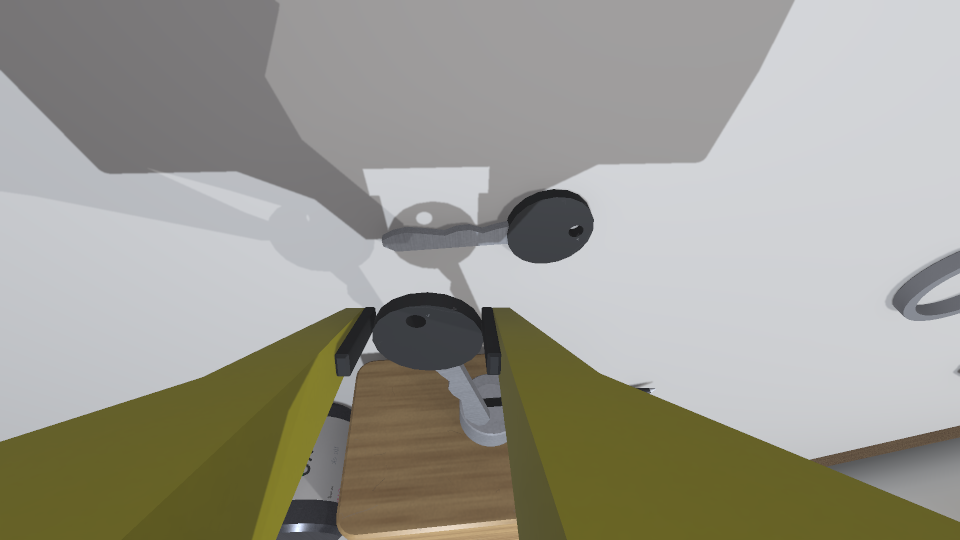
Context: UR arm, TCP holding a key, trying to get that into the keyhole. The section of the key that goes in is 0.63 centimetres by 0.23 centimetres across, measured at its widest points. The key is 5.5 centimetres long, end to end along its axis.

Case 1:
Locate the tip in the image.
[481, 421]
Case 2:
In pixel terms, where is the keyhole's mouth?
[491, 402]
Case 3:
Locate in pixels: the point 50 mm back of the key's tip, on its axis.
[417, 316]
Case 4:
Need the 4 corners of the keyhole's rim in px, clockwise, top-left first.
[479, 398], [501, 397], [503, 406], [480, 407]
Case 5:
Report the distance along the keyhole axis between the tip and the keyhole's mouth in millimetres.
3.9 mm
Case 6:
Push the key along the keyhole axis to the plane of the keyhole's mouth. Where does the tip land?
[481, 426]
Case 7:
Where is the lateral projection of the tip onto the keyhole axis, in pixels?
[492, 396]
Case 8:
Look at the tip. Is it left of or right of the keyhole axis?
left
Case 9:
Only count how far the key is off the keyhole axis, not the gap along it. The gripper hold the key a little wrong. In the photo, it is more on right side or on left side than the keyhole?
Left side
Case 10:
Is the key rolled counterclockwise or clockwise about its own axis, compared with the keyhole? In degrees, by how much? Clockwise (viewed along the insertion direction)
clockwise, 4 degrees
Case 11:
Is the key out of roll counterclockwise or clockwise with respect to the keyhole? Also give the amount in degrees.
clockwise, 4 degrees
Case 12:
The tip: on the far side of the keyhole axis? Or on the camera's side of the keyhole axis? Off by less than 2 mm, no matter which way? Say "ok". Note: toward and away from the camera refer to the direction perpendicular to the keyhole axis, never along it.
camera's side
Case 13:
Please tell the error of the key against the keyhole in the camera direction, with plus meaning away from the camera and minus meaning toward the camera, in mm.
-7.8 mm
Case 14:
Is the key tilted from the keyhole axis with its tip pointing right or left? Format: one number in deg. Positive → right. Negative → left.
+17
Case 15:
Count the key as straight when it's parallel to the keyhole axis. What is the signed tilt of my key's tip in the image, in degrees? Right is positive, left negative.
17°
